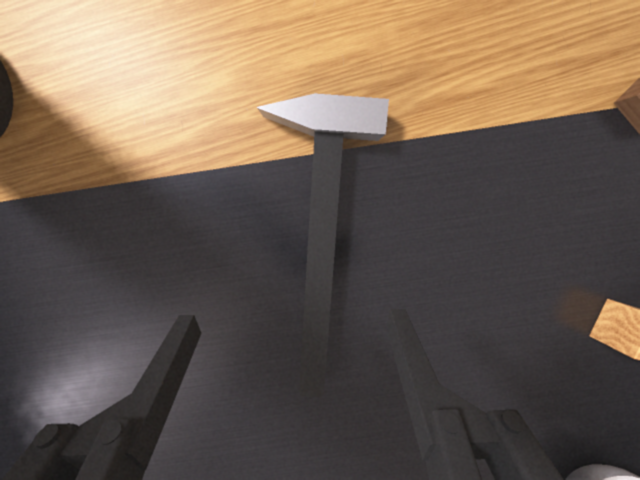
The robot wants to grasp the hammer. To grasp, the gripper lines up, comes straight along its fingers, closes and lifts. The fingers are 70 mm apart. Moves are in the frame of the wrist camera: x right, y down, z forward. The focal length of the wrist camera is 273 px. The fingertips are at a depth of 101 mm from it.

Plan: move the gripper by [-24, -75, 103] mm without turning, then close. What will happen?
A finger hits the hammer on the way in.

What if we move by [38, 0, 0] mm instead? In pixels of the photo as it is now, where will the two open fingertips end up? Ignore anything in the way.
[302, 324] and [491, 319]

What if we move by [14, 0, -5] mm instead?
[231, 329] and [431, 323]

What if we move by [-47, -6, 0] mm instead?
[69, 309] and [260, 304]

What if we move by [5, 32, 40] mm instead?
[242, 363] and [378, 359]

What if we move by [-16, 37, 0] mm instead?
[153, 426] and [343, 420]

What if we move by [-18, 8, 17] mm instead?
[173, 331] and [335, 326]

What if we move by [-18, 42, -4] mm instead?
[142, 445] and [340, 439]

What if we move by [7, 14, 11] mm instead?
[228, 349] and [398, 344]
